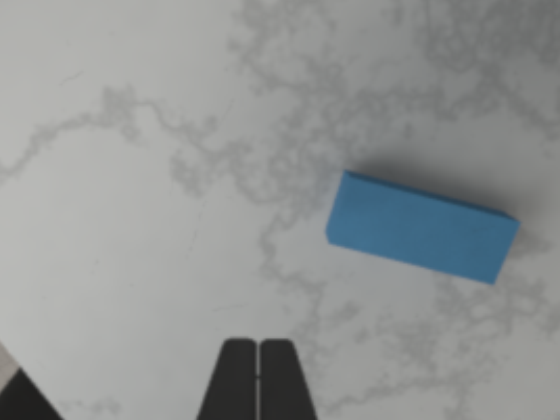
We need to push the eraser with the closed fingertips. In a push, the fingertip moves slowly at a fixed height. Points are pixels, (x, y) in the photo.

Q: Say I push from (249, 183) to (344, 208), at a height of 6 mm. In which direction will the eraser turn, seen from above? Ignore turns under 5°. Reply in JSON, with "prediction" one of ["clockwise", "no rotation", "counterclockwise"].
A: {"prediction": "no rotation"}
